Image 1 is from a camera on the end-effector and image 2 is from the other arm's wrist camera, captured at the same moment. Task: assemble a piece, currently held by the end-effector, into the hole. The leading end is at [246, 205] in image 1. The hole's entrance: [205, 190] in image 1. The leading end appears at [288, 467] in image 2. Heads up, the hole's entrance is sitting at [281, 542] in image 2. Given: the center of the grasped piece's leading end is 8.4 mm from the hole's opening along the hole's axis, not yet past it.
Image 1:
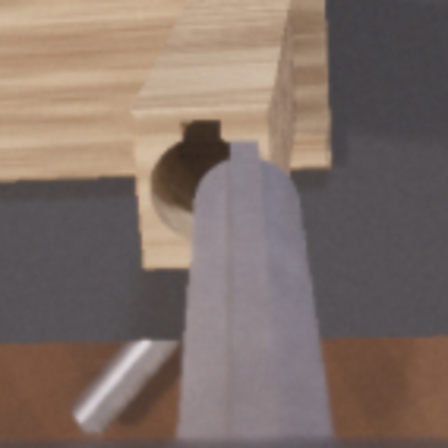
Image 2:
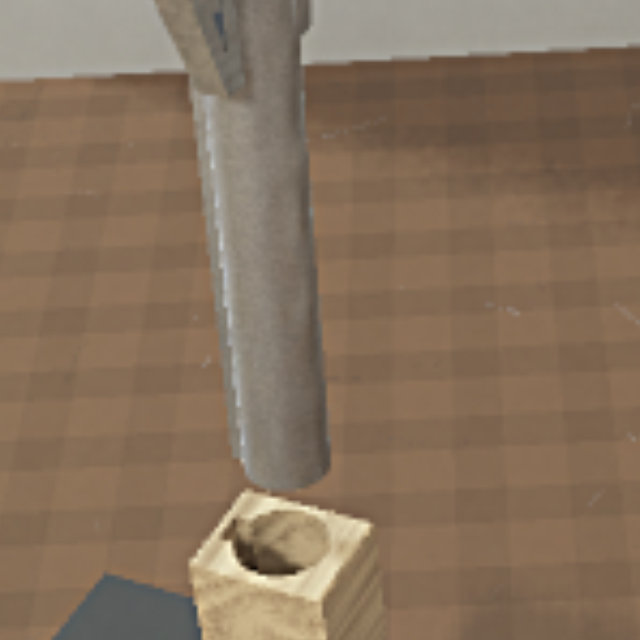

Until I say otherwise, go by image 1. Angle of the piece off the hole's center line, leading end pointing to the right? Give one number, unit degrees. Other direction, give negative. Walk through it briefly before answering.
Leading end at [246, 205]
50 mm back along its center line: [254, 416]
If it were straight, that would be at [204, 417]
The difference has a component of 47.6 px to the right
At about 13.03 px/mm, that's 47.6 / 13.03 = 3.7 mm
Its tail end leans asin(3.7 / 50) = 4° that way, so its leading end points to the left
Answer: -4
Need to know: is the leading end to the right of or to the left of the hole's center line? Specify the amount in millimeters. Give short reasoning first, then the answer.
Leading end at [246, 205], hole at [205, 190]
Gap along the axis ≈ 8.4 mm
Pushed straight in, it lands at [251, 181]
Its miss has a component of 42.8 px to the right
Scale that way ≈ 8.71 px/mm
Offset = 42.8 / 8.71 = 4.9 mm
Answer: 4.9 mm right
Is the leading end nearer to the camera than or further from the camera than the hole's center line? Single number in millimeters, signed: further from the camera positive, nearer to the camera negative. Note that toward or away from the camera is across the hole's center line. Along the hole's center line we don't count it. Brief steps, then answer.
Image 1: leading end at [246, 205], hole at [205, 190]
Image 2: leading end at [288, 467], hole at [281, 542]
Let g be the gap along the axis, d the offset away from image 1's camera, and s the offset to the right in image 1
s ≈ 4.9 mm
In image 1 it looks 0.4 mm out along the axis: 0.33 g + 0.94 d - 0.04 s = 0.4
In image 2 it looks 9.5 mm out along the axis: 0.74 g - 0.51 d + 0.43 s = 9.5
Solving: g = 8.4 mm, d = -2.3 mm
Answer: -2.3
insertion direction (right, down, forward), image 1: [0.17, -0.35, 0.92]
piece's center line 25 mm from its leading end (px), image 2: [273, 304]
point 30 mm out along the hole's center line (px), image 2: [254, 361]
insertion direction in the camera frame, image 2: [0.05, 0.73, 0.69]
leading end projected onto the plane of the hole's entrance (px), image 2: [294, 515]
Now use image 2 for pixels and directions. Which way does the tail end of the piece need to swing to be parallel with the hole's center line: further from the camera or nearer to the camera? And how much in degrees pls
4° nearer
